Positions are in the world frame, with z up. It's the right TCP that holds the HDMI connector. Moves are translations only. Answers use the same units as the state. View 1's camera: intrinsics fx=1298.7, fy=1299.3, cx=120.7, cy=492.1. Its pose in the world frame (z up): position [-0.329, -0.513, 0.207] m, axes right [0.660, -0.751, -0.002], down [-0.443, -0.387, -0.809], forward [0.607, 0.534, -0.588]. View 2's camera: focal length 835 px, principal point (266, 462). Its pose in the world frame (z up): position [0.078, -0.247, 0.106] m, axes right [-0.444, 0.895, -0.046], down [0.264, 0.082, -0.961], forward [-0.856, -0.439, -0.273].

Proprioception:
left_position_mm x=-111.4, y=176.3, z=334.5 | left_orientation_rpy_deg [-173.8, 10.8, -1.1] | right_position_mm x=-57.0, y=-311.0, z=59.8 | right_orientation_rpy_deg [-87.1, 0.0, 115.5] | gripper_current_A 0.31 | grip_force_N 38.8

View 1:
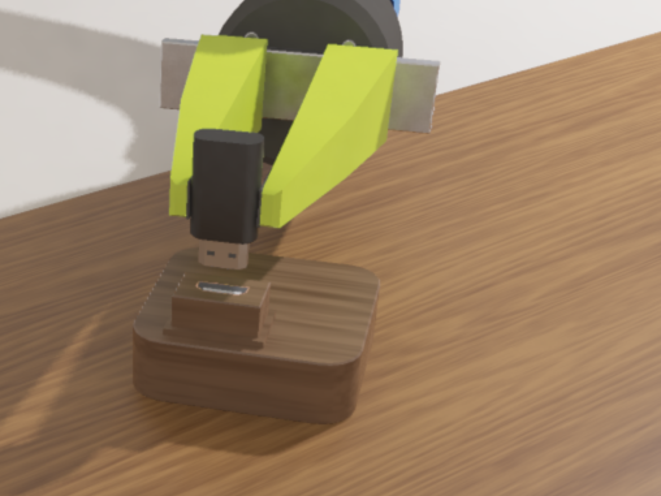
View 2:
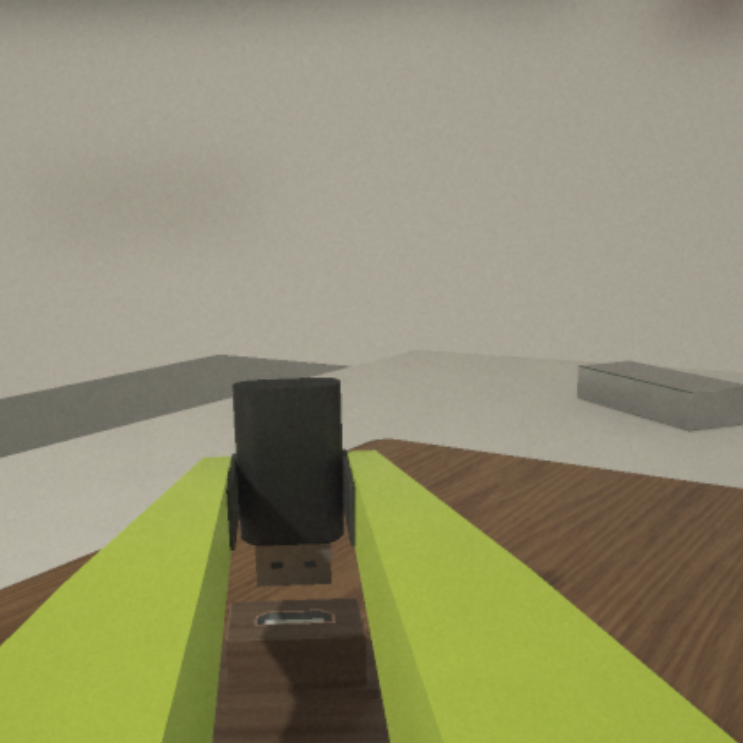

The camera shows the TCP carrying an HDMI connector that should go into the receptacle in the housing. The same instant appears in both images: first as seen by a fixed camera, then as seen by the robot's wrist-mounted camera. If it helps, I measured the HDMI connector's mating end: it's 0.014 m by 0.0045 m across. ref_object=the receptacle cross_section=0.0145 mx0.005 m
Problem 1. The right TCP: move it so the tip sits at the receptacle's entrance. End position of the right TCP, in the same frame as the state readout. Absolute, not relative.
x=-56.9, y=-311.1, z=52.2
